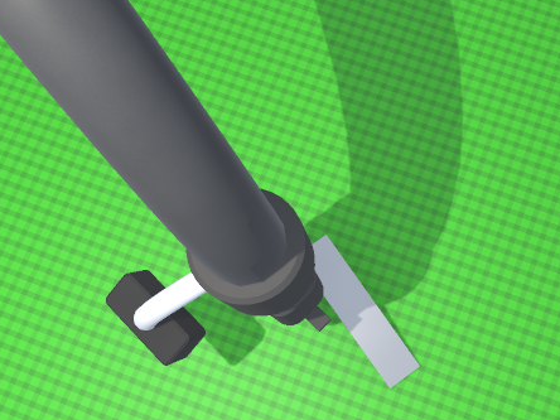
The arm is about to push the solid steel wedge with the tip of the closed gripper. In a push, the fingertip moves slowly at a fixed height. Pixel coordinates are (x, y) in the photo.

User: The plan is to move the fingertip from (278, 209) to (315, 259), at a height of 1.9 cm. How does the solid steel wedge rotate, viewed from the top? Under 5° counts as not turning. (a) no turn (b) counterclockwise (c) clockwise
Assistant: a
